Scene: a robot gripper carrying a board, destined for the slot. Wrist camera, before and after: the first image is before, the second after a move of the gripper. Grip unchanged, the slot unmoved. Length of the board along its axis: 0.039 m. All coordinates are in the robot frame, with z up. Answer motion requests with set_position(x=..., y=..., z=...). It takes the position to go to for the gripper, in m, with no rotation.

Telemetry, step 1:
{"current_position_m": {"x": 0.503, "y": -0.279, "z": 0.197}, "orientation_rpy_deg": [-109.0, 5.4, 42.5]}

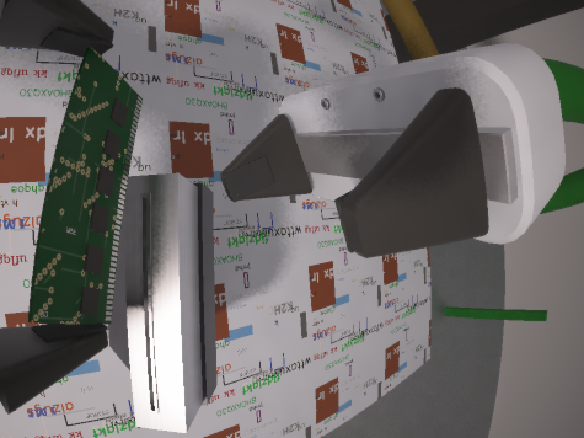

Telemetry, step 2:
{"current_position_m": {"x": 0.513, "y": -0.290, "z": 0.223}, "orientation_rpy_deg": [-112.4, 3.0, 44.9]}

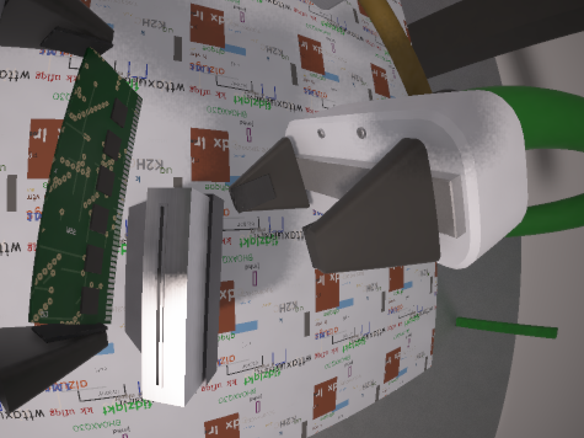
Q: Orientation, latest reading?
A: [-112.4, 3.0, 44.9]

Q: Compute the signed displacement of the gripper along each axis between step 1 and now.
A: {"x": 0.010, "y": -0.011, "z": 0.026}

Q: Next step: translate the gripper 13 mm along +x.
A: set_position(x=0.526, y=-0.290, z=0.223)
